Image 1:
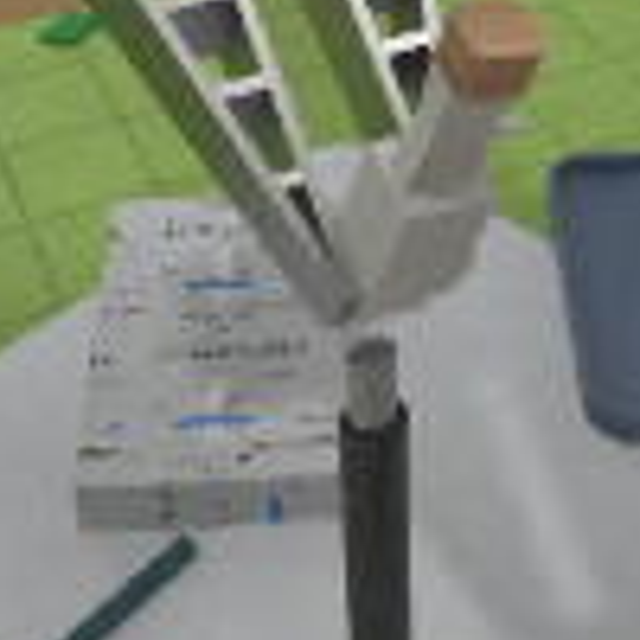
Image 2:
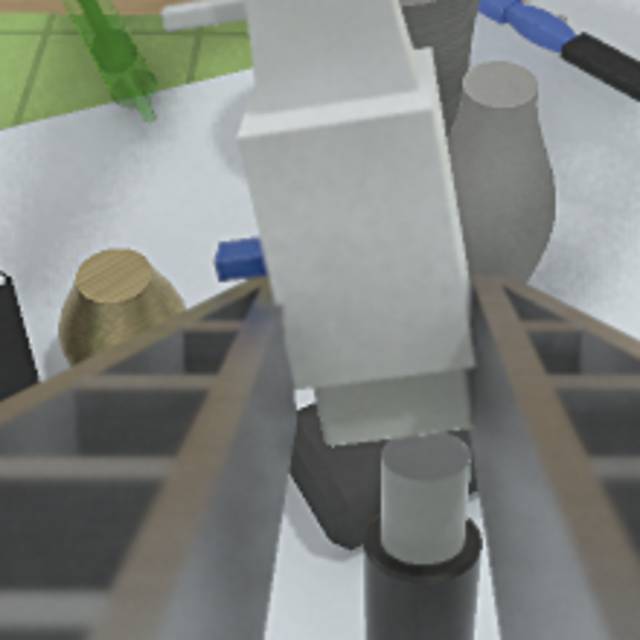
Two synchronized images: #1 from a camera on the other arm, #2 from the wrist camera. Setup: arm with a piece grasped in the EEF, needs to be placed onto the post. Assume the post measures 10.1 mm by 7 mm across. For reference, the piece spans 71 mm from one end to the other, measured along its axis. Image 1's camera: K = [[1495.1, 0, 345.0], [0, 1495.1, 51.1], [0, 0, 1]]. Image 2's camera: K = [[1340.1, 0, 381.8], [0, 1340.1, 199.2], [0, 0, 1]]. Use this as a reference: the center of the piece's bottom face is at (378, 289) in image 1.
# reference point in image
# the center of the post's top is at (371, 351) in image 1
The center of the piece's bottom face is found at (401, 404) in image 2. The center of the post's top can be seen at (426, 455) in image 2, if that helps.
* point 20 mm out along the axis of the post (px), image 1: (368, 270)
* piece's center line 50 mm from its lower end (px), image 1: (459, 115)
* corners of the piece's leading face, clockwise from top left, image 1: (329, 270), (400, 256), (426, 309), (354, 324)
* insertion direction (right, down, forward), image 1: [0.03, 0.85, 0.53]
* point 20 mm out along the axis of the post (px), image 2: (430, 337)
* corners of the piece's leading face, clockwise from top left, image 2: (332, 382), (472, 363), (476, 429), (325, 448)
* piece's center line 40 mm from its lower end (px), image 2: (330, 44)
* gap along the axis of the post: 12.2 mm
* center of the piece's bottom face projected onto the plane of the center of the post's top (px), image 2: (400, 473)
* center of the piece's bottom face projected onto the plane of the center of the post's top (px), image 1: (379, 338)
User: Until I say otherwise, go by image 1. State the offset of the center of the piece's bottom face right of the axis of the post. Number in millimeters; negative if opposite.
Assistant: 1.7
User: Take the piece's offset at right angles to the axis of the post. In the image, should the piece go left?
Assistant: Yes
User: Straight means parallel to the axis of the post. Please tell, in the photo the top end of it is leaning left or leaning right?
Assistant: right
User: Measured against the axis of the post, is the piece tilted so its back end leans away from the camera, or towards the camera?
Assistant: towards
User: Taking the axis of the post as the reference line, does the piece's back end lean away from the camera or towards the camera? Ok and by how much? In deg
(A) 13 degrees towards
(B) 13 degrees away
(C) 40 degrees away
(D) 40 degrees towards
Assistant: A
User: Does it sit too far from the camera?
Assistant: Yes.
